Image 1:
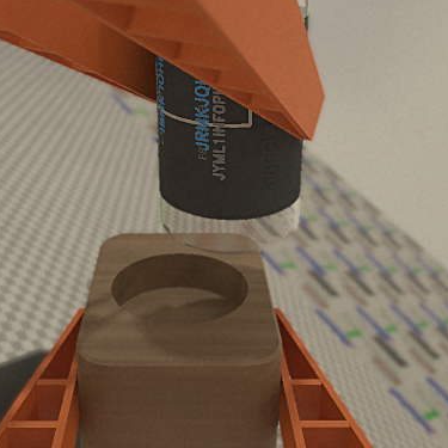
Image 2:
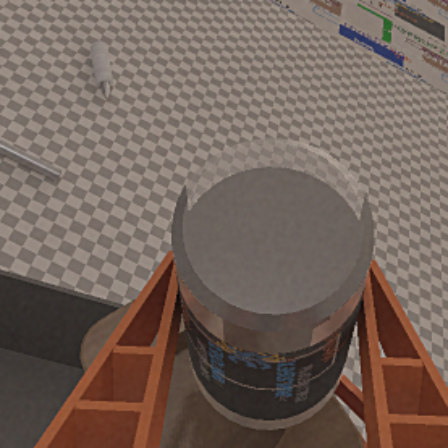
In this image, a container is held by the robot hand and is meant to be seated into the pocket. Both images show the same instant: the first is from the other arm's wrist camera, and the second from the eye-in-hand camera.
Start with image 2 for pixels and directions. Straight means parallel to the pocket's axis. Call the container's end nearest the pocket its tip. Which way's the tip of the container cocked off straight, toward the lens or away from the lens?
Away
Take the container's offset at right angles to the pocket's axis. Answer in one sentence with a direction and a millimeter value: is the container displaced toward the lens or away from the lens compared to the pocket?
It is displaced 2 mm away from the lens.
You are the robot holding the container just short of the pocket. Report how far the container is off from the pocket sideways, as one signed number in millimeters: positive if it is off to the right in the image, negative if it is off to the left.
+12 mm
